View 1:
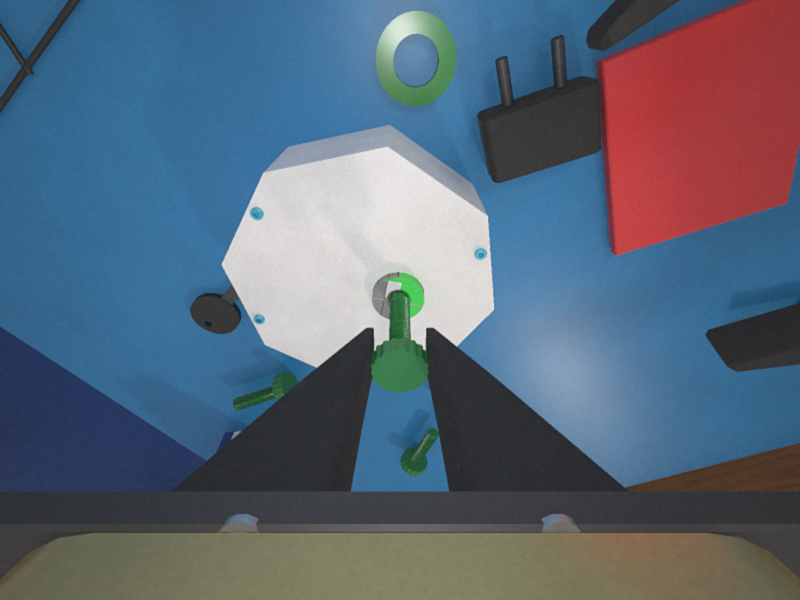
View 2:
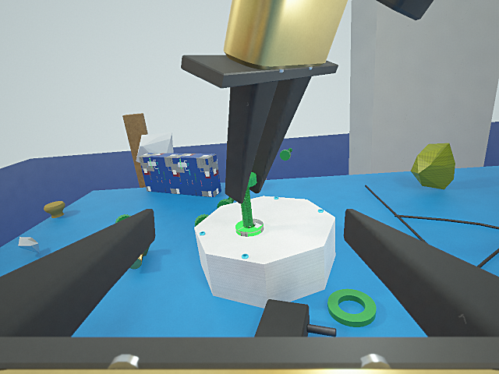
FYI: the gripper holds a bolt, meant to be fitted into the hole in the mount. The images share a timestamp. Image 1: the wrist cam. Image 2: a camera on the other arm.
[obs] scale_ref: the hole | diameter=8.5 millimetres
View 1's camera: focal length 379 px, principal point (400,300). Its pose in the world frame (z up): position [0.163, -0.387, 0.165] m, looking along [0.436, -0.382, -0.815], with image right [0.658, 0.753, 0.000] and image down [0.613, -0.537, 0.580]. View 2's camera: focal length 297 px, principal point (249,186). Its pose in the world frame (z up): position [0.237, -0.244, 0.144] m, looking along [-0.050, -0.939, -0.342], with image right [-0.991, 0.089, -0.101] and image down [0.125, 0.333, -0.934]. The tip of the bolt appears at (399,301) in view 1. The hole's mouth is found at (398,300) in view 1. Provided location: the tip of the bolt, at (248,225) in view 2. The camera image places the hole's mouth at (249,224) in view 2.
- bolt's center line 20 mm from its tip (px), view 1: (399,333)
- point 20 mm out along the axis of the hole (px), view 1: (398,332)
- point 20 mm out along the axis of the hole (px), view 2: (246,200)
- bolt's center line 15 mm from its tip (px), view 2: (246,207)
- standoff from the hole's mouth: 0.2 mm
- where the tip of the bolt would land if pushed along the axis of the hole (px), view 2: (248,225)
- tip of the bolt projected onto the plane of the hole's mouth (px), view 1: (399,301)

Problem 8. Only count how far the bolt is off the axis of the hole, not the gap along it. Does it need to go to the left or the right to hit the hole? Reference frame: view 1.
left

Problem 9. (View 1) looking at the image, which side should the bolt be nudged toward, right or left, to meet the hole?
left
